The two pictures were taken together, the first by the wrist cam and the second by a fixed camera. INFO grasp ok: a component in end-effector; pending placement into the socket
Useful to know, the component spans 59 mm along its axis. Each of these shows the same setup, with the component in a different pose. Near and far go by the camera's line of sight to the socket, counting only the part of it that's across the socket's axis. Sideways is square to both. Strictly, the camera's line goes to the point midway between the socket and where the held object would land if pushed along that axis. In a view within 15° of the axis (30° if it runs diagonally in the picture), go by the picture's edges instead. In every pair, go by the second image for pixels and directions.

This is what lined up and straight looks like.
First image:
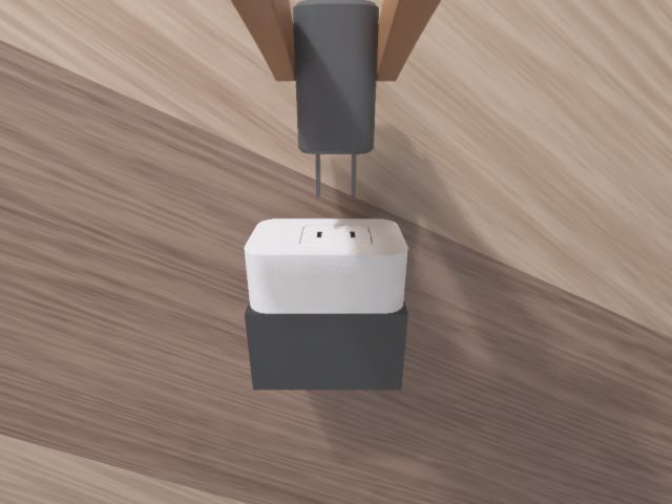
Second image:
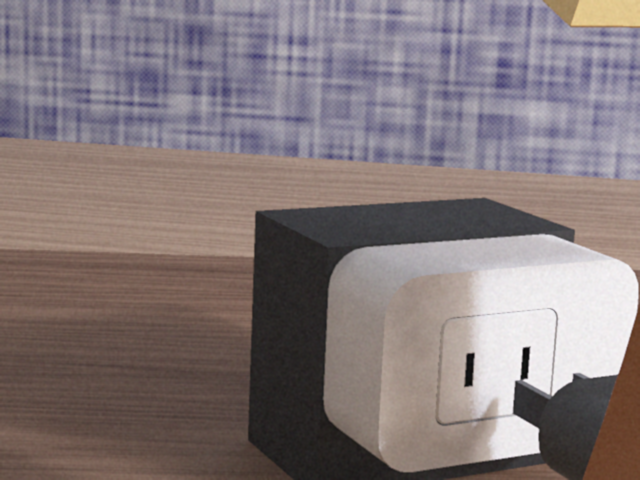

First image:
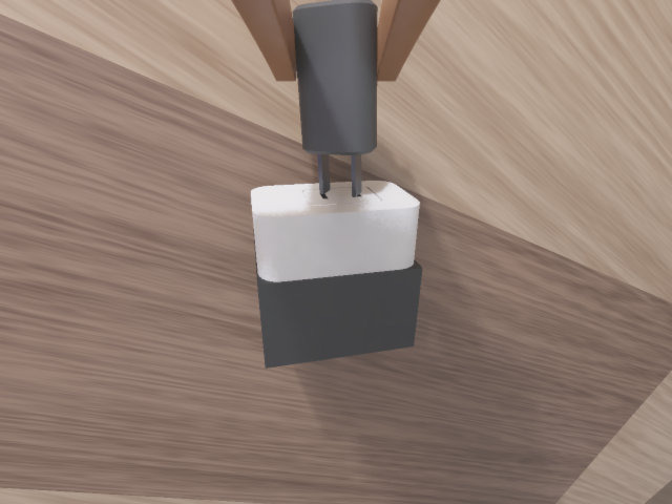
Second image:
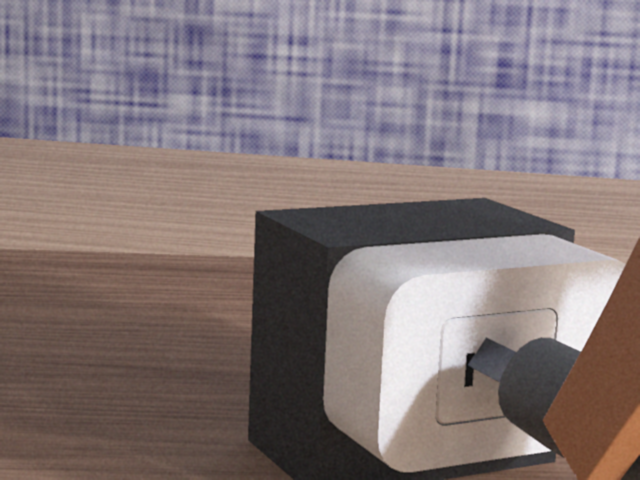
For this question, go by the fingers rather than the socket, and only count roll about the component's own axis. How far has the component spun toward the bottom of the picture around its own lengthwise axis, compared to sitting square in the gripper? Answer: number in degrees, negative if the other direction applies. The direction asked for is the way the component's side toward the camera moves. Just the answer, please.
-23
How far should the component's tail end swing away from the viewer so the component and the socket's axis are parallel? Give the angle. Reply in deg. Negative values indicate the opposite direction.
-2
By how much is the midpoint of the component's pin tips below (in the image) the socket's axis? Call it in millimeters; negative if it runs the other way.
+0.1
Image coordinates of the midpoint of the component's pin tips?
(499, 367)
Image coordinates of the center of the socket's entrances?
(497, 366)
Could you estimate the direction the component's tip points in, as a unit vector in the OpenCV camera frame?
[-0.48, -0.22, 0.85]
